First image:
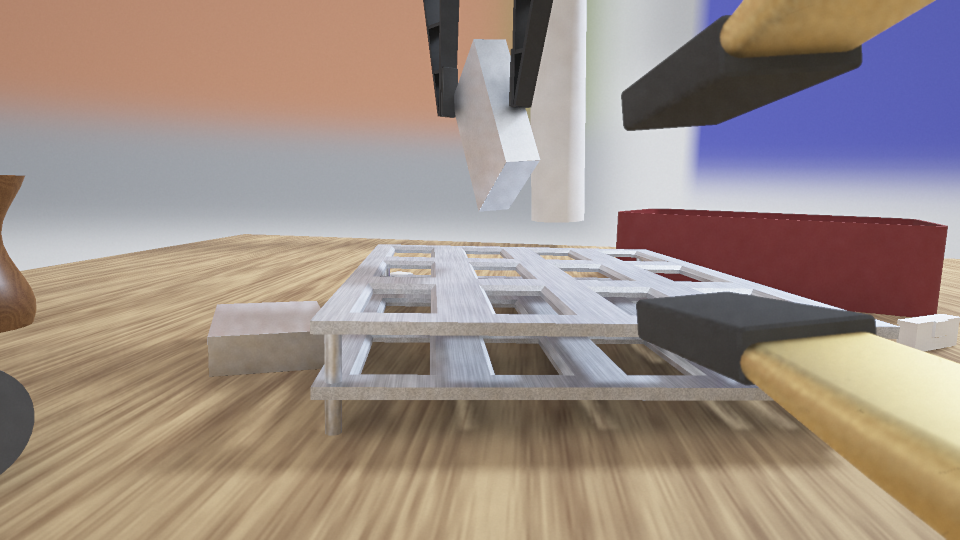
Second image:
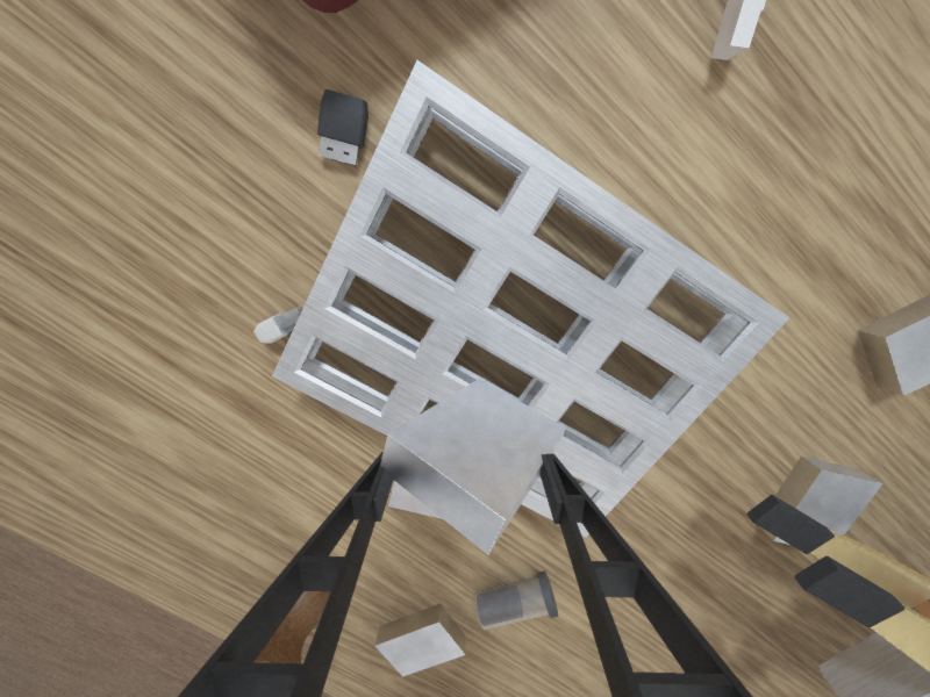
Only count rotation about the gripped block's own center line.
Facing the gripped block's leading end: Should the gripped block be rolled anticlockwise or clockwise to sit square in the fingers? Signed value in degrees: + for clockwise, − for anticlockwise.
19
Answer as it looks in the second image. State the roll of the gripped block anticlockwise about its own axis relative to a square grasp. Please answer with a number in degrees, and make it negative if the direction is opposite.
-19
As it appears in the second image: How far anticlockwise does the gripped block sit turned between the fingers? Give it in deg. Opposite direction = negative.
-19
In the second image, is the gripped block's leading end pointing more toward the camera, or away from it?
Away
